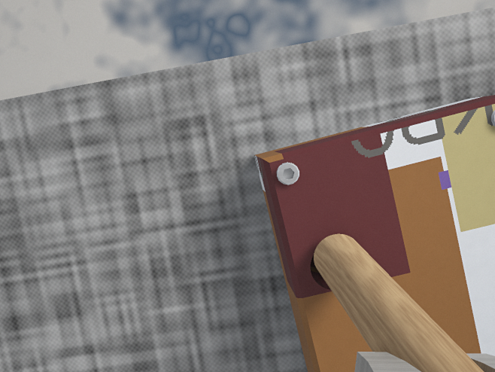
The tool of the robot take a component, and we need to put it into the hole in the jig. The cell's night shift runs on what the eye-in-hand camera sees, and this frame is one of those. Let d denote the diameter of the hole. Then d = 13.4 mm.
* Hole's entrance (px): [334, 266]
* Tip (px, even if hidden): [336, 254]
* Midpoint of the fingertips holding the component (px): [417, 367]
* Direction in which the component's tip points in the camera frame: [-0.01, -0.28, 0.96]
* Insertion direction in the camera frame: [0.06, -0.14, 0.99]
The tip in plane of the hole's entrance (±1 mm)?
Yes
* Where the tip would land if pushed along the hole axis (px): [335, 254]
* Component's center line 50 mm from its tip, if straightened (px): [399, 314]
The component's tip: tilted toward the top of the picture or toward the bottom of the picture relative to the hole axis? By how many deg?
Up, 8.0 degrees
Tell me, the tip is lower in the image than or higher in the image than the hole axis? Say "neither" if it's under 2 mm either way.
Higher
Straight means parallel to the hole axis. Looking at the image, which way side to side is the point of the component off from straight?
Left
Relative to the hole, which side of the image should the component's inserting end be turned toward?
Right
